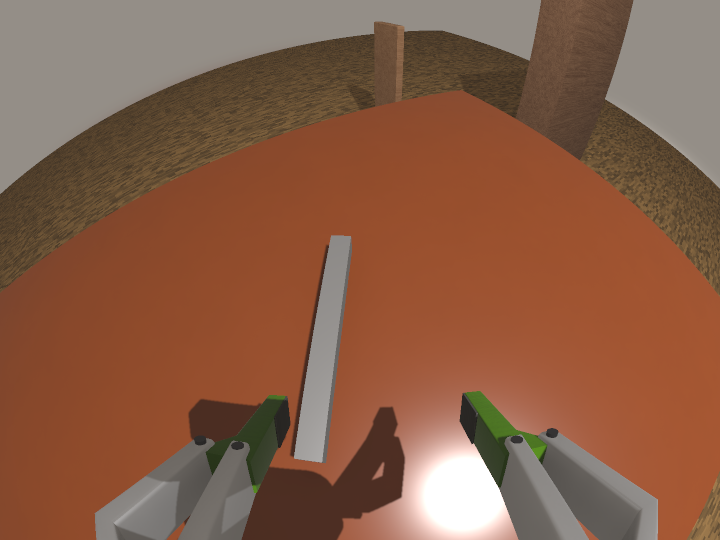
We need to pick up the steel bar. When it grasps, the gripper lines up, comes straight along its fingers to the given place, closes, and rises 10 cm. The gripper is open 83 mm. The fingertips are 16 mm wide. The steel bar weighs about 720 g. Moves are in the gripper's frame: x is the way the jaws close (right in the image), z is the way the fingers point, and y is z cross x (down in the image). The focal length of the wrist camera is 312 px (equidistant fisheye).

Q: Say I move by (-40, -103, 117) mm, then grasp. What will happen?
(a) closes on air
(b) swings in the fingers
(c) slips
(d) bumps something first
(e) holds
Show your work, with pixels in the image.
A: Open fingertips: (271, 219) and (371, 216)
Their height above the table: 80 mm
Way in: clear.
Between the pads: nothing. They close 83 mm to the side of it.
Answer: a

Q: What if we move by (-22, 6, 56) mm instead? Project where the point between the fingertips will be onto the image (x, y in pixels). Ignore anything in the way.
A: (339, 378)

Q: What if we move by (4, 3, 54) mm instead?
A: (380, 374)

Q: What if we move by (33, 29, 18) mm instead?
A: (433, 437)

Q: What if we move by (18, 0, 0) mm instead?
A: (413, 411)
